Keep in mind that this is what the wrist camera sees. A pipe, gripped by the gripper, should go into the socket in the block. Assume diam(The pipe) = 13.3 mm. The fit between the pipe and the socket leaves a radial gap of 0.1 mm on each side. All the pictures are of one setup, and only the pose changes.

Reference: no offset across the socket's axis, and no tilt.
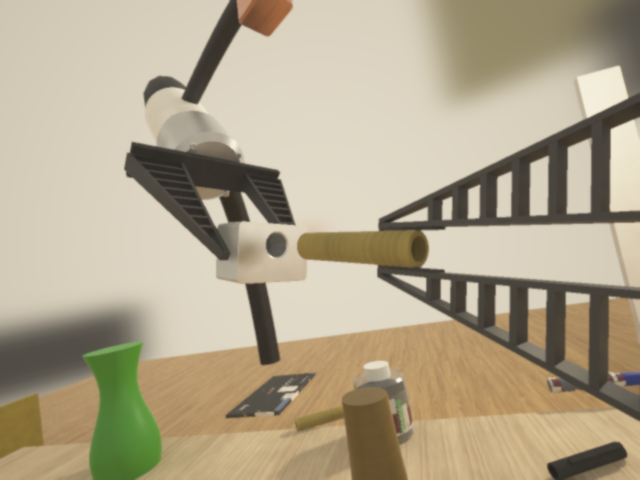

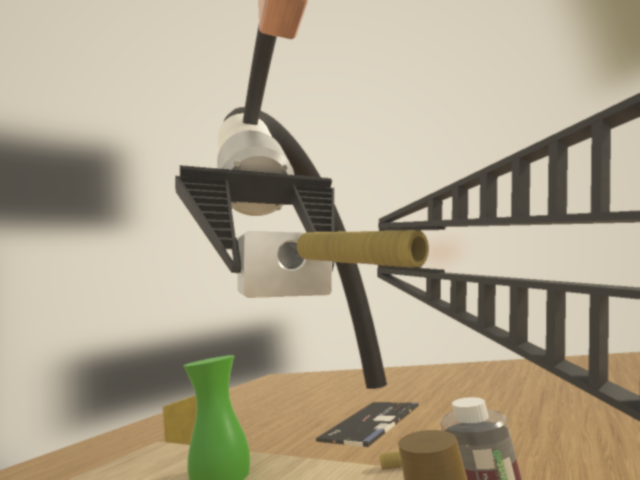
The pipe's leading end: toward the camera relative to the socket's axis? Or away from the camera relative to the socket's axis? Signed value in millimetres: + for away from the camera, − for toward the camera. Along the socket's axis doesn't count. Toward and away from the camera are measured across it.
+7
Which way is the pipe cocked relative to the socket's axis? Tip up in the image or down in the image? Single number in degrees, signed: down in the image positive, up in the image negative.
-6
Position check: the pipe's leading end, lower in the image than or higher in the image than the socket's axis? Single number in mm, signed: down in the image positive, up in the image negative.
-3
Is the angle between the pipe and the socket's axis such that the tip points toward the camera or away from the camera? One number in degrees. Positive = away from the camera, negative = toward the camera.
-20
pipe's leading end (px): (307, 246)

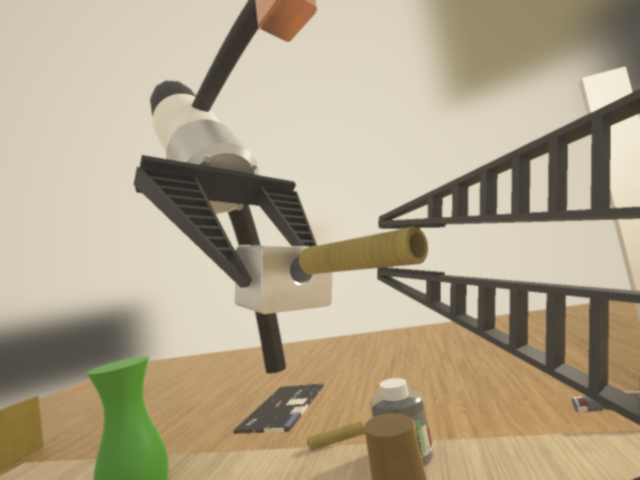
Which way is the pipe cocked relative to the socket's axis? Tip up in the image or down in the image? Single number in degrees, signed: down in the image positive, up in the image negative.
+8
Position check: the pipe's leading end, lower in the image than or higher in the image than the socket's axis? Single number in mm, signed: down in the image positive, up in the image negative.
-5
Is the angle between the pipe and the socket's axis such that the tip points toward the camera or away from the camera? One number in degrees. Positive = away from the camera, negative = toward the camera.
+3
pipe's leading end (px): (310, 260)

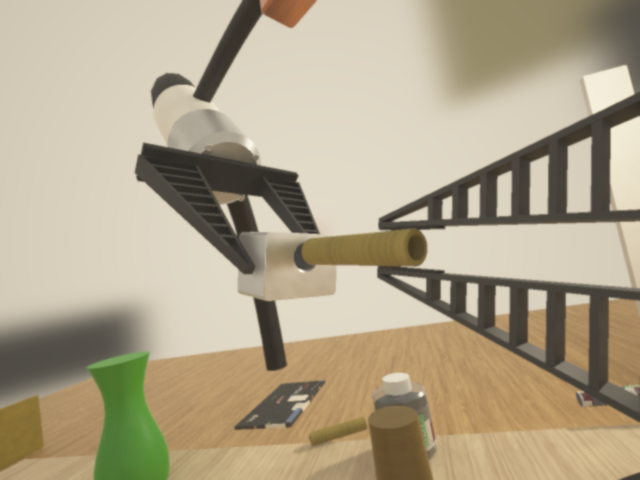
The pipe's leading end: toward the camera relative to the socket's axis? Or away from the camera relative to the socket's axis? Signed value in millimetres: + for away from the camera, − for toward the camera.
+2
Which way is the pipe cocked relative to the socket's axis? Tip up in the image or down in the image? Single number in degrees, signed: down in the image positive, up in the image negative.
+3
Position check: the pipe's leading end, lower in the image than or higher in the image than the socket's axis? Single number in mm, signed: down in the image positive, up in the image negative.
-3
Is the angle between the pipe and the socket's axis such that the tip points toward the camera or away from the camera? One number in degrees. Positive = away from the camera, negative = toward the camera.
+4
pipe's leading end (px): (313, 251)
